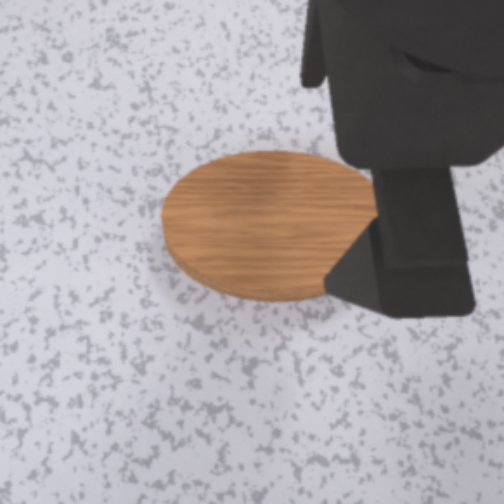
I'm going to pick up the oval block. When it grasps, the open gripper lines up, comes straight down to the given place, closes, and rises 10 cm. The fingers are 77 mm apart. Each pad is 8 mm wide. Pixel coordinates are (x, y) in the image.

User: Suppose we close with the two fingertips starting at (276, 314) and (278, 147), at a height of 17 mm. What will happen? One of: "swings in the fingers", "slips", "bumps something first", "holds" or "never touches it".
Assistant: holds
